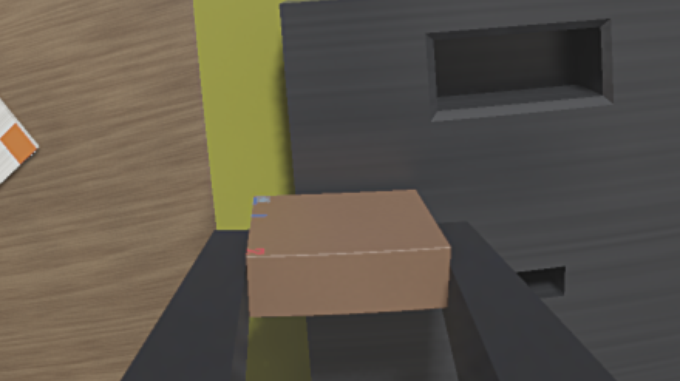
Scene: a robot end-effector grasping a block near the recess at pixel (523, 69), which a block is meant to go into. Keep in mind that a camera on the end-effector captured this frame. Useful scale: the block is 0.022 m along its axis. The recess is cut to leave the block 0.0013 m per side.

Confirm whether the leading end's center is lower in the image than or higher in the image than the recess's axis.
Lower
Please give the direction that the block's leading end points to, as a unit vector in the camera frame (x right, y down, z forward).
[0.01, -0.10, 0.99]
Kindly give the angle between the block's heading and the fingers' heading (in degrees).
11°
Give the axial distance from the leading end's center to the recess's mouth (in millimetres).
3.4 mm
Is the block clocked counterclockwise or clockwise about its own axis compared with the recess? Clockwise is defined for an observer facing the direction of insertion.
Clockwise
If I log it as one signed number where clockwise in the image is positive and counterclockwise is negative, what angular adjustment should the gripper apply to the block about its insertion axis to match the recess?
-3°
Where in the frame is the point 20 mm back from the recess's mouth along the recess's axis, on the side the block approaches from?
(566, 92)
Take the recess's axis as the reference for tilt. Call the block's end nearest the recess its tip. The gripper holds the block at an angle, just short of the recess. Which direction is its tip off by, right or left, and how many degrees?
Left, 4 degrees
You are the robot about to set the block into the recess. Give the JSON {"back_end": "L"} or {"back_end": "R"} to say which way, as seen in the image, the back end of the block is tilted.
{"back_end": "R"}
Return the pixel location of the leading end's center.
(335, 218)
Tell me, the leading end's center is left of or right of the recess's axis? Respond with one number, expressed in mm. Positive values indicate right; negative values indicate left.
-25.8
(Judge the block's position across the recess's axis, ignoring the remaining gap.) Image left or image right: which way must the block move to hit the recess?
Image right
